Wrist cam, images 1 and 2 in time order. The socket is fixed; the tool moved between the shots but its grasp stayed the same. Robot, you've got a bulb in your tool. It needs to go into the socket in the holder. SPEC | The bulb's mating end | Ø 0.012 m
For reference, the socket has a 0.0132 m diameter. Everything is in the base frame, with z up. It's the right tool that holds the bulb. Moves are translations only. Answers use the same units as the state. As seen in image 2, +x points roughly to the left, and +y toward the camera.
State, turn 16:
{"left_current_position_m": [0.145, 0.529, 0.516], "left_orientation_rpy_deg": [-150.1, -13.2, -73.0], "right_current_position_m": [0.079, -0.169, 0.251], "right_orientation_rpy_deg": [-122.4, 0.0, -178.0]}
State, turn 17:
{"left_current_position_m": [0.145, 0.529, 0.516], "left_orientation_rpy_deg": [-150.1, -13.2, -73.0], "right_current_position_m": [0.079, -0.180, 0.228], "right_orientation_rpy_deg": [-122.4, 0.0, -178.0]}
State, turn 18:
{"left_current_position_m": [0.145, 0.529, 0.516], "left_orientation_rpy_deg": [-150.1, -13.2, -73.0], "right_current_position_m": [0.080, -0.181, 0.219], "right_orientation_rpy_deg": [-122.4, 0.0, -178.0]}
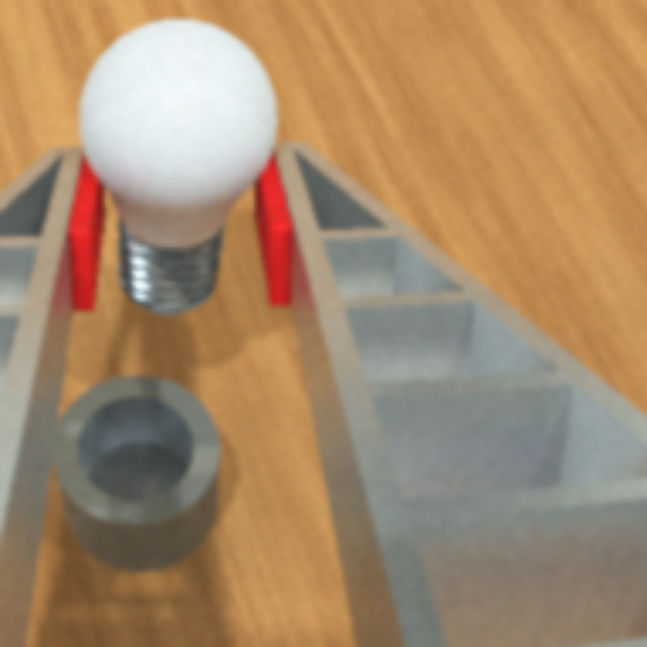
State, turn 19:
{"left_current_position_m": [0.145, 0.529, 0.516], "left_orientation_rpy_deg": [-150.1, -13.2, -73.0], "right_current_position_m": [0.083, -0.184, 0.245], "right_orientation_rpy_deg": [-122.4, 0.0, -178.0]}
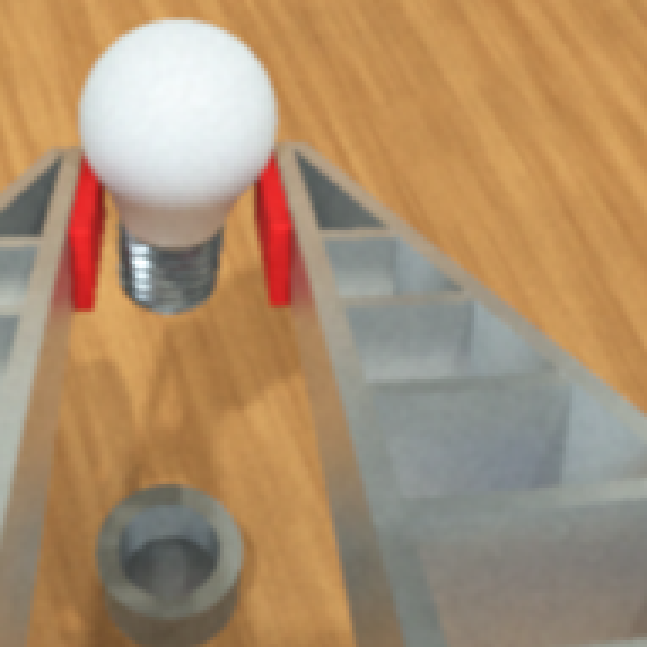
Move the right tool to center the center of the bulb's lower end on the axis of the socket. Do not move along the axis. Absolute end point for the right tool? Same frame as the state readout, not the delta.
[0.083, -0.163, 0.245]

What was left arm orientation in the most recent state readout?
[-150.1, -13.2, -73.0]
